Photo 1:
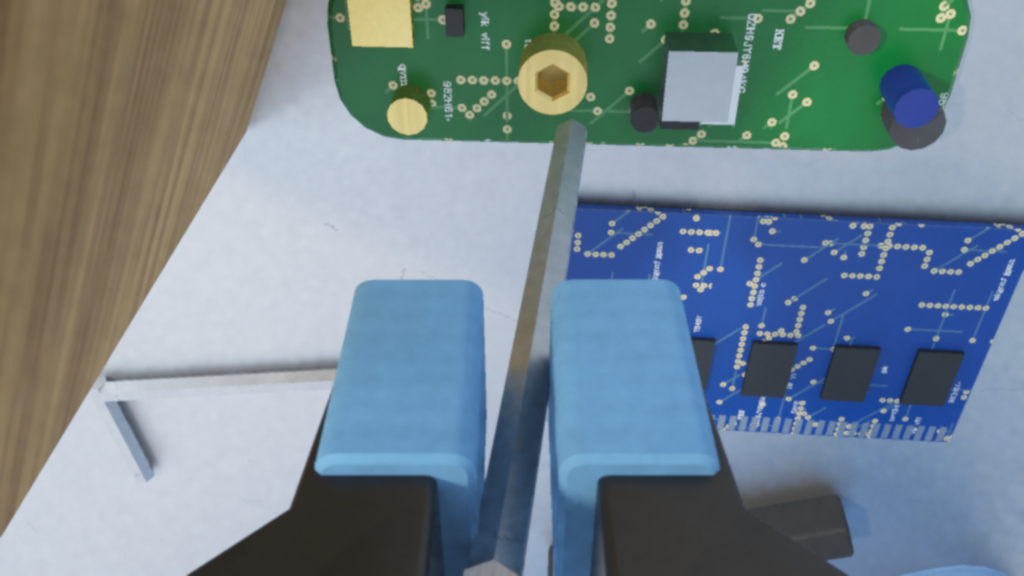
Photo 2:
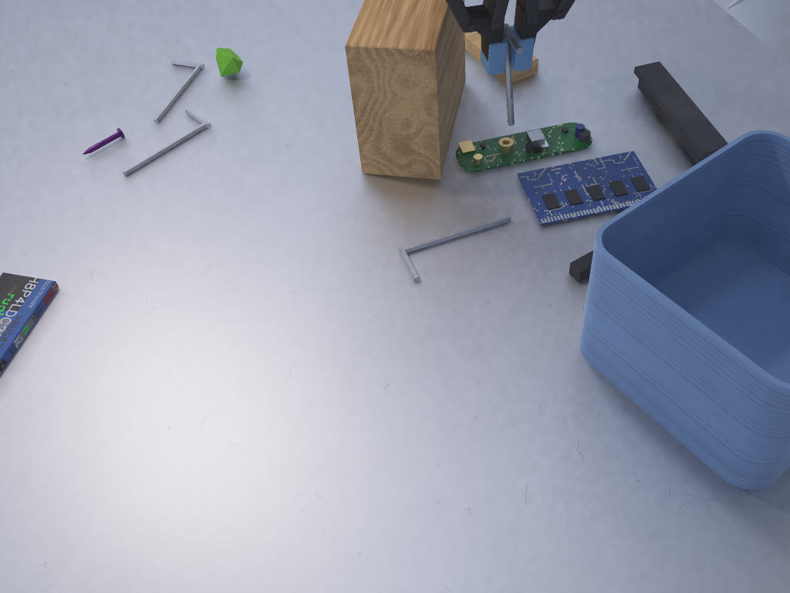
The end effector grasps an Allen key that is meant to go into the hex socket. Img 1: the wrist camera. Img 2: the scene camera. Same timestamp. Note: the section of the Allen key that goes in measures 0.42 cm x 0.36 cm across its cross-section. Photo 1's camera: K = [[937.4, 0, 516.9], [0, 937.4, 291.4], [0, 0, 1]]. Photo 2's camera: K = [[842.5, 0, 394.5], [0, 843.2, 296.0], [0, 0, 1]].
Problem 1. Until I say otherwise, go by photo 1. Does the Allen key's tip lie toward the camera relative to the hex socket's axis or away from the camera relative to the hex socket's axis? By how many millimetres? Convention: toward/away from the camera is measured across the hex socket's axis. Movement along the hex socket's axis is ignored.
0.4 mm away

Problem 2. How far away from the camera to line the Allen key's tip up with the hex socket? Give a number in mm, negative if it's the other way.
-0.4

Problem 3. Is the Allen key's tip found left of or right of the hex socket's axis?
right

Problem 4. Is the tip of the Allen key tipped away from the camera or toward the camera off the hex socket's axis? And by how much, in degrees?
0°

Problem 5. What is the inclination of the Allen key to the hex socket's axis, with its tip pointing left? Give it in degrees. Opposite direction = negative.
-4

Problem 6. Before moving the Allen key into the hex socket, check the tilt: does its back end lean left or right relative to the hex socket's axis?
left
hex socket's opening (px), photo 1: (552, 82)
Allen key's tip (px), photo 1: (571, 133)
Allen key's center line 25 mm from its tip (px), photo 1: (552, 245)
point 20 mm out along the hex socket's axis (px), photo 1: (548, 154)
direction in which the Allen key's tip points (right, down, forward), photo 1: [0.13, -0.60, 0.79]
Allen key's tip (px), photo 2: (511, 124)
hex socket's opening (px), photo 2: (506, 142)
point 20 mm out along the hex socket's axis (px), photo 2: (507, 116)
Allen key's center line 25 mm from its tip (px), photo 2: (509, 91)
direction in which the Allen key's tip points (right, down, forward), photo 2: [0.15, 0.64, 0.76]
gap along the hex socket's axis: 13.7 mm
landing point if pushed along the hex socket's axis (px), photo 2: (510, 141)
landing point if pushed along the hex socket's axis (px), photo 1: (572, 85)

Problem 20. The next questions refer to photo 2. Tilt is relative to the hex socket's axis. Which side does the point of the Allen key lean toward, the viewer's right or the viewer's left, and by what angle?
The viewer's right, 4°

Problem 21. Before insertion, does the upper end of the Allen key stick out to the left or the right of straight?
left
